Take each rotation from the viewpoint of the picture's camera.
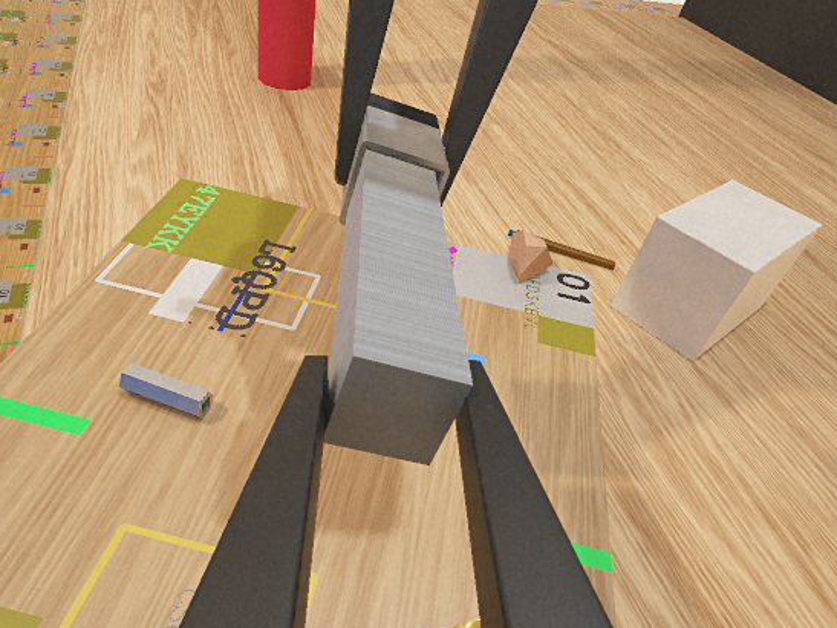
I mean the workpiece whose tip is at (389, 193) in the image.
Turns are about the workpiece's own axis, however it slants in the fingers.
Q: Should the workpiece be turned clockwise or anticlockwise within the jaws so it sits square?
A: Anticlockwise
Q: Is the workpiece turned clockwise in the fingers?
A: Yes
